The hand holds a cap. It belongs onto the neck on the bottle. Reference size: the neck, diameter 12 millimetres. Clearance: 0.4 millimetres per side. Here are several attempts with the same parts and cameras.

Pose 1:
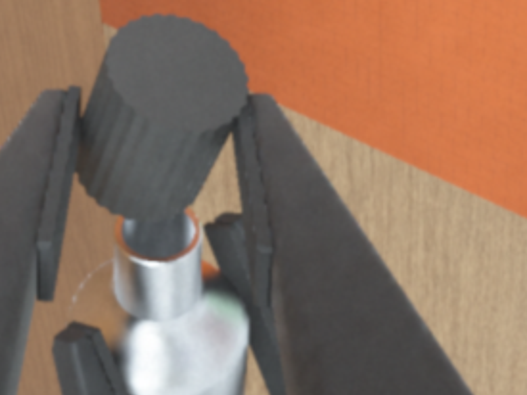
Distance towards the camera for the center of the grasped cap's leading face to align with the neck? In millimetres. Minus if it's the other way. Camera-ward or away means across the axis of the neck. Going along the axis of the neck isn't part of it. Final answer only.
+1

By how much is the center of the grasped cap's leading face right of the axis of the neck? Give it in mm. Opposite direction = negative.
-3

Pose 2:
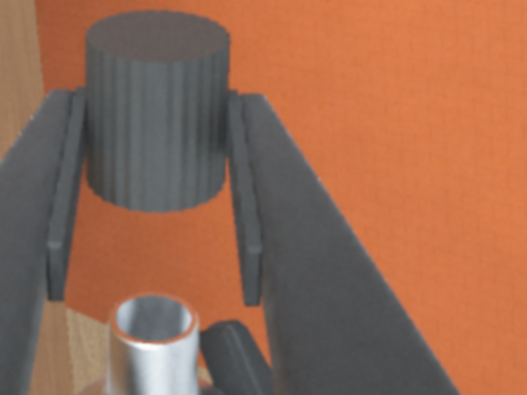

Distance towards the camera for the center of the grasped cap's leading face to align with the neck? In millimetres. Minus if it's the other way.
0

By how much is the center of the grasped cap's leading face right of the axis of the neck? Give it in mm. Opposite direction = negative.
0

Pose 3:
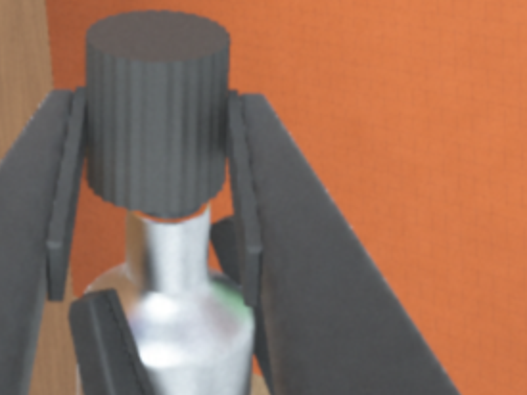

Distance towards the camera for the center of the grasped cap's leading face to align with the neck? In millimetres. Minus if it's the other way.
-15

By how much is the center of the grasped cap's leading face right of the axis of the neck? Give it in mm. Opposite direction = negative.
-2

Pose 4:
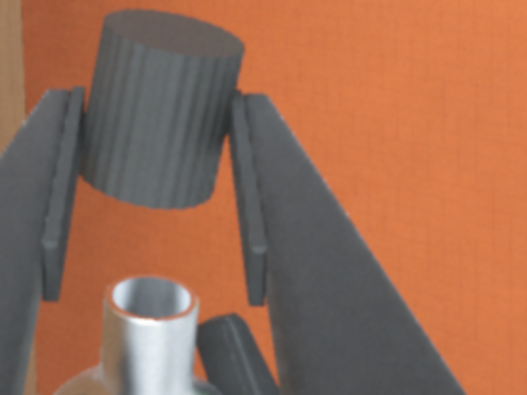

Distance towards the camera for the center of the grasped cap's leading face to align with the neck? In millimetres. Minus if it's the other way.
+2

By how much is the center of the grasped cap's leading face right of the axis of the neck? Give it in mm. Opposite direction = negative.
-2

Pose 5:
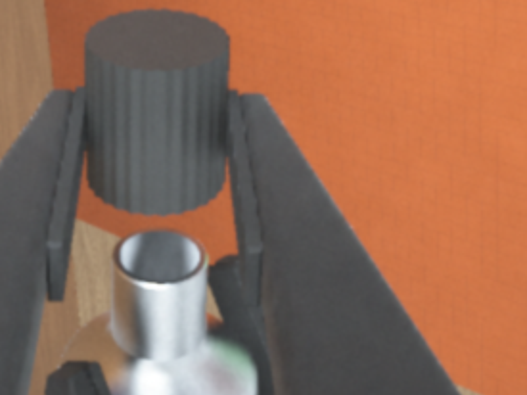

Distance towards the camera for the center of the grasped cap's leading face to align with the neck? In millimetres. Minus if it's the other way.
+6

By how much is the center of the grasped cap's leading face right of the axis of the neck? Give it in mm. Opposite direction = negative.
-1

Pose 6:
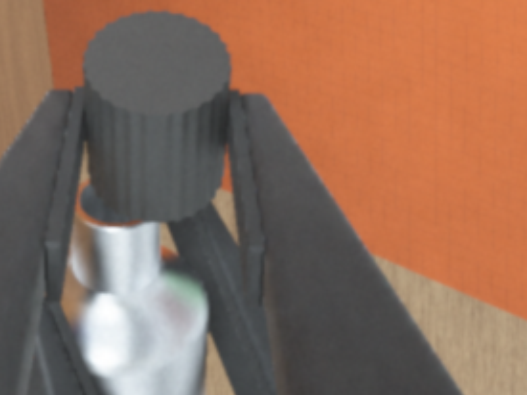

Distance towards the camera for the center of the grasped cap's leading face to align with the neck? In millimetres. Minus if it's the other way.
-2

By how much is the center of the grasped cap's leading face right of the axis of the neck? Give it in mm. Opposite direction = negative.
+5

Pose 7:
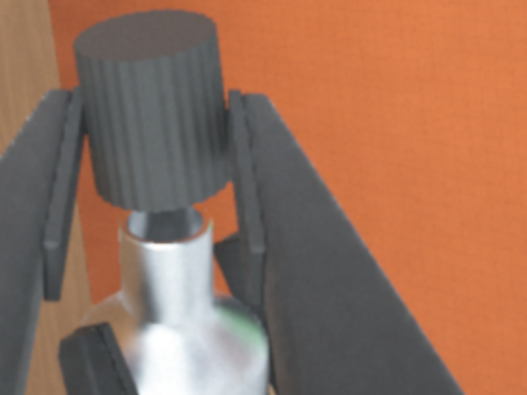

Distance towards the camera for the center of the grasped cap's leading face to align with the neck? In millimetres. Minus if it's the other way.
0

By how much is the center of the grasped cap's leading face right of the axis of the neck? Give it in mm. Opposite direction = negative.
0

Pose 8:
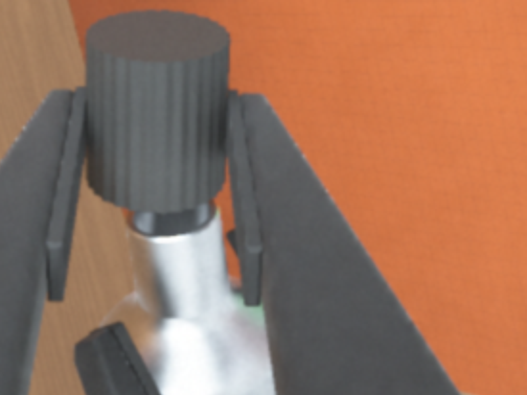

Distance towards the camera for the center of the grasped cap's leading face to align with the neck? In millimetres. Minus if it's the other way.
+3

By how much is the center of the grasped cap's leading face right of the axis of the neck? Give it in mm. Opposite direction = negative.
-1
